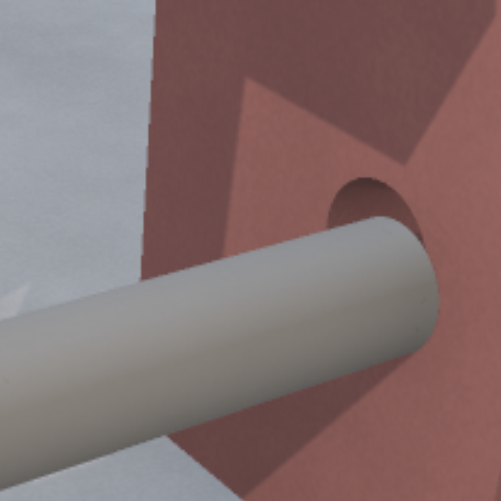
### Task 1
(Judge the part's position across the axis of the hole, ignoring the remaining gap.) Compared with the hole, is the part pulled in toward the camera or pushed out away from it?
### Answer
Pulled in
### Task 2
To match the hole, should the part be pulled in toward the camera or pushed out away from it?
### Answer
Pushed out
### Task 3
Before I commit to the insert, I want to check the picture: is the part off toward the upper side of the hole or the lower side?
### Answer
It's off toward the lower side in the picture.
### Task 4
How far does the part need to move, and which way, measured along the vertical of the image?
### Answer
3 mm toward the top
